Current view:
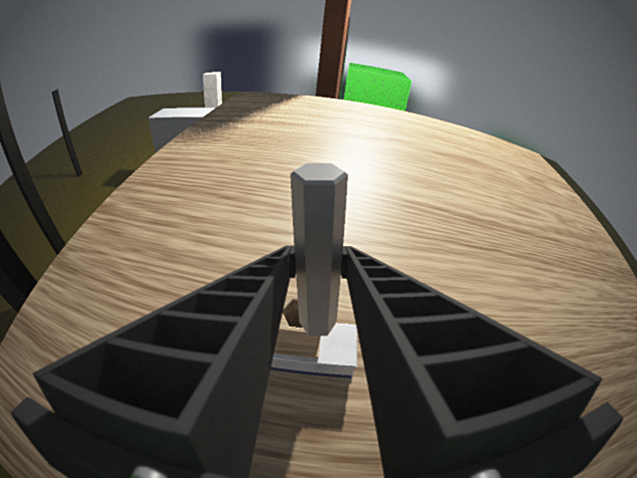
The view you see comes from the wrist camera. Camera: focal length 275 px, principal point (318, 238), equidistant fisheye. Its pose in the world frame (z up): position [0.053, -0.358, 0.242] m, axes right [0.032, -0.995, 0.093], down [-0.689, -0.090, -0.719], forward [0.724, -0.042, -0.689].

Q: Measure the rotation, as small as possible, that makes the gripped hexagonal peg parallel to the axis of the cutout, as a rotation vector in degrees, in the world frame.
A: [5, -7, 0]

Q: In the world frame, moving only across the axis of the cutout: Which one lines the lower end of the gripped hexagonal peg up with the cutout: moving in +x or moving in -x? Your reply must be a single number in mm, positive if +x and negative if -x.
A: 21

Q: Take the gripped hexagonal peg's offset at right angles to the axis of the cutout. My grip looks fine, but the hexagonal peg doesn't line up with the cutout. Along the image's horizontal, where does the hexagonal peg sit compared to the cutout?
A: To the right of it.

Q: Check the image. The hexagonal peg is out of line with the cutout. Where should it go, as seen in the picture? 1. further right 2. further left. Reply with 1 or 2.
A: 2

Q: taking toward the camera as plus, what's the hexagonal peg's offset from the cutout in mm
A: +20 mm

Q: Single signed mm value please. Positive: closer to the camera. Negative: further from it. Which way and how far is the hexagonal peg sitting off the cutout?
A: 20

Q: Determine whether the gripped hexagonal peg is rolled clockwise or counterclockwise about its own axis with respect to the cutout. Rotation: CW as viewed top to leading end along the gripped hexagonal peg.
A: counterclockwise

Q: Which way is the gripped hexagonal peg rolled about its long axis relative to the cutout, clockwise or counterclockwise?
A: counterclockwise

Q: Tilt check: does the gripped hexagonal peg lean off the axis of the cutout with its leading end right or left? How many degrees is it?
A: 6° right

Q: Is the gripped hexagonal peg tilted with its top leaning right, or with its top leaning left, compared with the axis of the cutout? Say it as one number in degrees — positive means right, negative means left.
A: -6

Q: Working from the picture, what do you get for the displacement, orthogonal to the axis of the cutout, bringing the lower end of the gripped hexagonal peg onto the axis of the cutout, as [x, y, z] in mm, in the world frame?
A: [20.8, 11.4, 0.0]

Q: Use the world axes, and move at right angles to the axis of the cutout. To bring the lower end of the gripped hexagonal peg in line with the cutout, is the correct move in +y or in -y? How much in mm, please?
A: 11 mm +y

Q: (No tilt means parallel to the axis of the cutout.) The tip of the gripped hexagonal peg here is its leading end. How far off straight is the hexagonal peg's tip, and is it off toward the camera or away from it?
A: 6°, toward the camera

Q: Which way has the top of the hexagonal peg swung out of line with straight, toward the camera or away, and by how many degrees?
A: Away from the camera, 6°

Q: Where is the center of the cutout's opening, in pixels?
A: (300, 313)

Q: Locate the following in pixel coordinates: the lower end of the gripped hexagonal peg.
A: (318, 323)

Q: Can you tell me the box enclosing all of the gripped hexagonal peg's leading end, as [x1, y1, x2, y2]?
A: [302, 312, 333, 335]

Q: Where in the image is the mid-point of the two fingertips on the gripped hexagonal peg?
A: (318, 257)

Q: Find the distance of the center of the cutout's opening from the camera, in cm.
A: 20.0 cm

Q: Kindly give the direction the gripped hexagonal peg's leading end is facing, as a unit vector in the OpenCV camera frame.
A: [-0.01, 0.80, 0.60]

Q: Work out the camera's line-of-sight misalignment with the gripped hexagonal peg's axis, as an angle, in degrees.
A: 35

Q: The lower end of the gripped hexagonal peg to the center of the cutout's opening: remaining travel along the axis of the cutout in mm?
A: 25 mm

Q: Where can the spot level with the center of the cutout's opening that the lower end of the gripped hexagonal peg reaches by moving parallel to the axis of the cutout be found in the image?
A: (314, 340)

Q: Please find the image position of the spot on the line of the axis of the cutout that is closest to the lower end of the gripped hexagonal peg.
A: (301, 294)
